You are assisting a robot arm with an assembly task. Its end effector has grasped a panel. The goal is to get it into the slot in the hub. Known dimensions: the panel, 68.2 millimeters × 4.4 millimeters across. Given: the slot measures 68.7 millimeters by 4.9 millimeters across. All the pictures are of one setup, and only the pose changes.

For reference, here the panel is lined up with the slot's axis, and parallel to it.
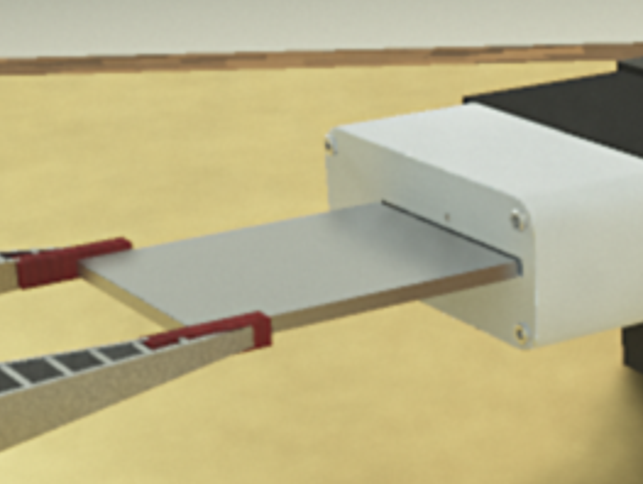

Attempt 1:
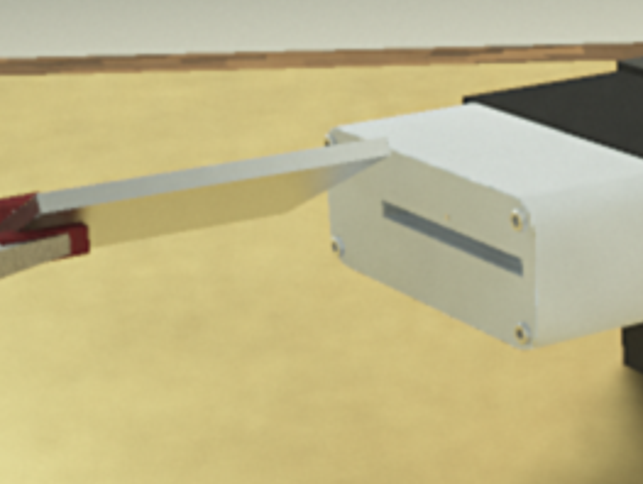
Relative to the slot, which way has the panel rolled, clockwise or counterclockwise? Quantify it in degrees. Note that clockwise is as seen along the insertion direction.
counterclockwise, 25 deg
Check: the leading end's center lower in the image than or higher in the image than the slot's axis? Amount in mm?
higher, 20.5 mm
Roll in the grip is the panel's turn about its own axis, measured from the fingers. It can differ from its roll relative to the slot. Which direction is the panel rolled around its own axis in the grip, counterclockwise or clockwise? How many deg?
counterclockwise, 29 deg
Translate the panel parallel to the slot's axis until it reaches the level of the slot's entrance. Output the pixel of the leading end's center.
(427, 159)

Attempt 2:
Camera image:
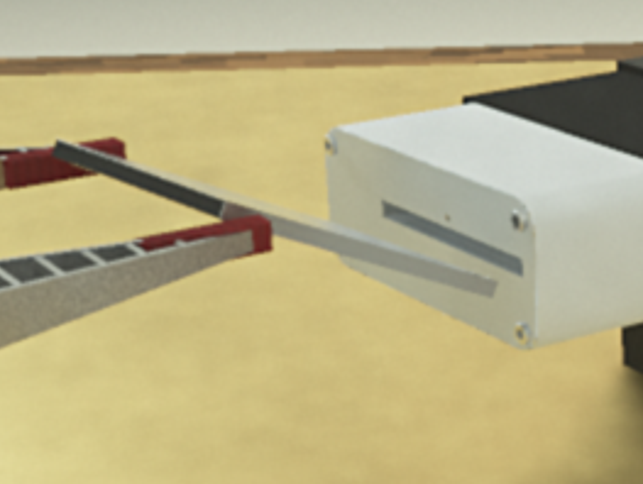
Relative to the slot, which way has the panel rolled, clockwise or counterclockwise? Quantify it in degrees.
0 deg
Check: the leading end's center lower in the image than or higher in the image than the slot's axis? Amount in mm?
lower, 3.1 mm
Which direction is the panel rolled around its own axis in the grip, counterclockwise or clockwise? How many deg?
counterclockwise, 4 deg
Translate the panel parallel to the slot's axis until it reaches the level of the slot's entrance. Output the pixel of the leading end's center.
(451, 248)
